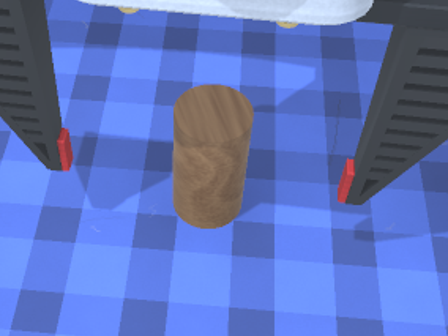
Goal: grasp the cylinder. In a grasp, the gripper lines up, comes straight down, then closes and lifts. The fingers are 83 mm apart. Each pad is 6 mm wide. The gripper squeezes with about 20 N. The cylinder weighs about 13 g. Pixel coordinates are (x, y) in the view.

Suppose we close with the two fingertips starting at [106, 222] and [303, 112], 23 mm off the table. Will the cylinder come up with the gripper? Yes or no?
Yes
